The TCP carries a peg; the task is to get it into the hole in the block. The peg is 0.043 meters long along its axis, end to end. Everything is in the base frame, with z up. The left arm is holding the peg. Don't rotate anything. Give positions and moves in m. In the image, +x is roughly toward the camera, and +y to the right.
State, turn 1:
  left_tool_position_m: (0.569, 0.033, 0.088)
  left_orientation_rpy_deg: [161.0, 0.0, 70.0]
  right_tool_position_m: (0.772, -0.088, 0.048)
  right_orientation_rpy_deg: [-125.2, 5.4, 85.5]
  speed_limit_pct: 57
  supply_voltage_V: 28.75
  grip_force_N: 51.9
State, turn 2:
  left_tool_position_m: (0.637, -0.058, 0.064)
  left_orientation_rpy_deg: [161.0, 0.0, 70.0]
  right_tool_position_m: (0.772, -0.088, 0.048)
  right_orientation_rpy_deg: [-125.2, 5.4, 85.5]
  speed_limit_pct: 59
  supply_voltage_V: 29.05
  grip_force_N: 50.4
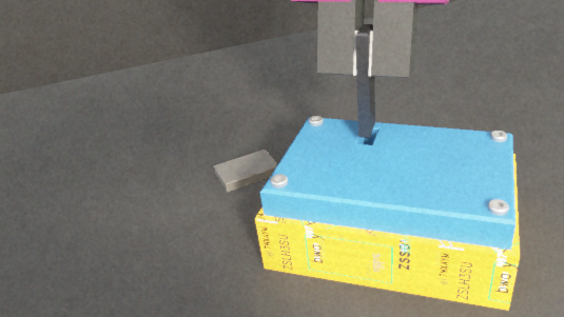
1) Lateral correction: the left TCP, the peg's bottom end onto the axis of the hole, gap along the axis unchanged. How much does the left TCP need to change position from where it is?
(0.000, 0.000, 0.000)
